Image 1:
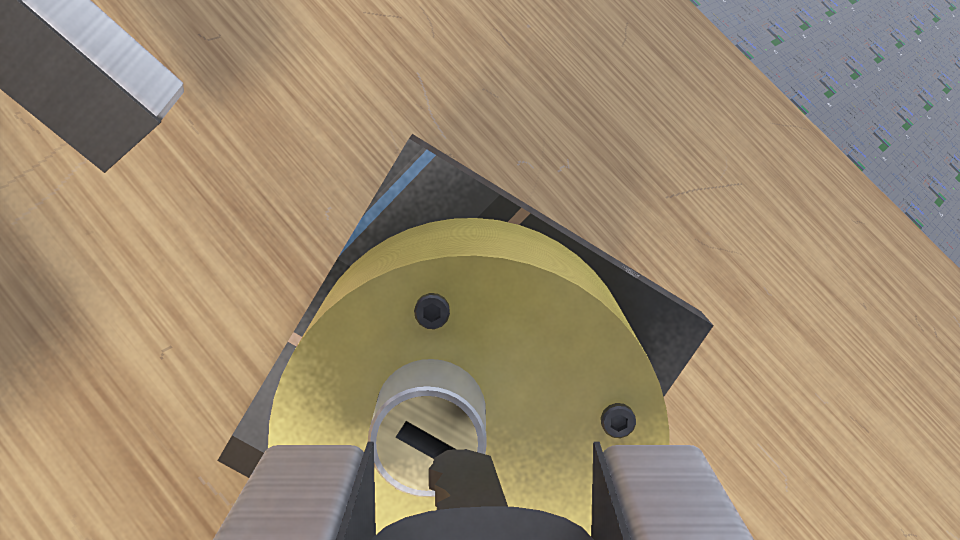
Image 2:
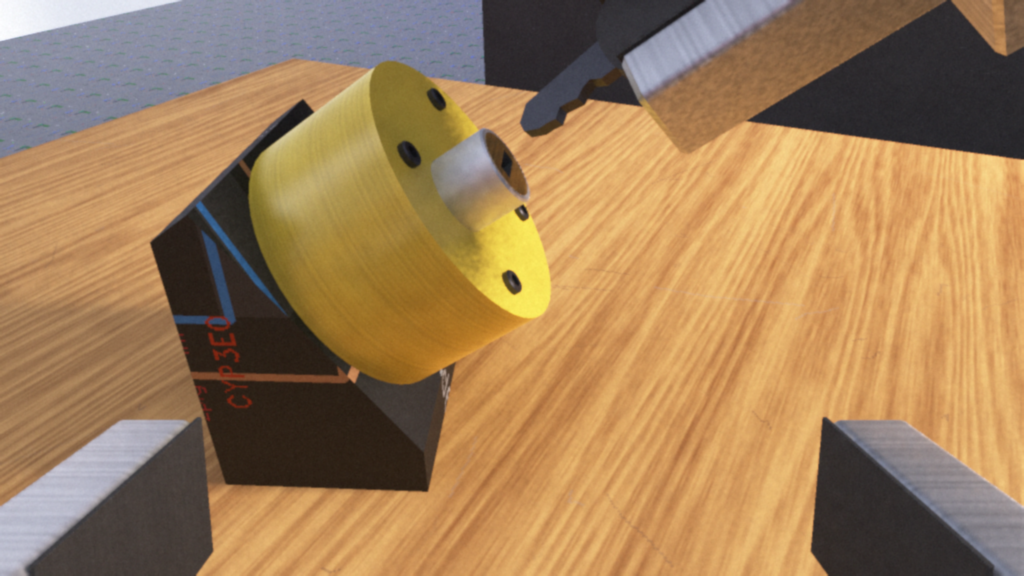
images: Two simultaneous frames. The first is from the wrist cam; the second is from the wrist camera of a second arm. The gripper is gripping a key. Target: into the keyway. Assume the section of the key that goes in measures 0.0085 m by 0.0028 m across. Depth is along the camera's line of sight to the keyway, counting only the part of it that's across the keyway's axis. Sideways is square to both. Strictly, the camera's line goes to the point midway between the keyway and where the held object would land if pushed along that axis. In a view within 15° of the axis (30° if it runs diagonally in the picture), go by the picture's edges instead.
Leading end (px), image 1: (457, 459)
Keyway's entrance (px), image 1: (427, 443)
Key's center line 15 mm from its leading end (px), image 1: (467, 502)
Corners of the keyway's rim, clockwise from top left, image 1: (406, 420), (458, 450), (447, 467), (395, 437)
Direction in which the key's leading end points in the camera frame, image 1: [-0.11, -0.16, 0.98]
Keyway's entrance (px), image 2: (506, 163)
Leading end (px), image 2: (525, 130)
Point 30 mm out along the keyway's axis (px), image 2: (638, 79)
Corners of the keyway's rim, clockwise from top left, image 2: (504, 149), (512, 161), (509, 178), (500, 166)
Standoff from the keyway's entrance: 6 mm
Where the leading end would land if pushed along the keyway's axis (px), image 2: (500, 146)
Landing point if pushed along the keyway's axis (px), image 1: (457, 440)

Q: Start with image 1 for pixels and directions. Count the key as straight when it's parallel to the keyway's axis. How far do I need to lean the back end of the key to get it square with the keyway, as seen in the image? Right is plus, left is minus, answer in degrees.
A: -5°

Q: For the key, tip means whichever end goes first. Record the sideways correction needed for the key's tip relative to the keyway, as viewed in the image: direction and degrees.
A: Right, 5°

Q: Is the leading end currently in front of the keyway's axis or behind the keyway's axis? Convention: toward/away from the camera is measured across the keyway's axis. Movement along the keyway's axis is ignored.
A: In front

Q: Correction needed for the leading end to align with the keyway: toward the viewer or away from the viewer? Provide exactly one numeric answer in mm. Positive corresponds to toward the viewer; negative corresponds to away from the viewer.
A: -1

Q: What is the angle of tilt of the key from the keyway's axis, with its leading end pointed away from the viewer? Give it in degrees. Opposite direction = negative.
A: +5

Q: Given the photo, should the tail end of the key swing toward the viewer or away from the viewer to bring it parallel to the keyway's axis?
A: Away

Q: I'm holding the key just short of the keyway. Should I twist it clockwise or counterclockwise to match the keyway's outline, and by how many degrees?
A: Clockwise, 32 degrees.
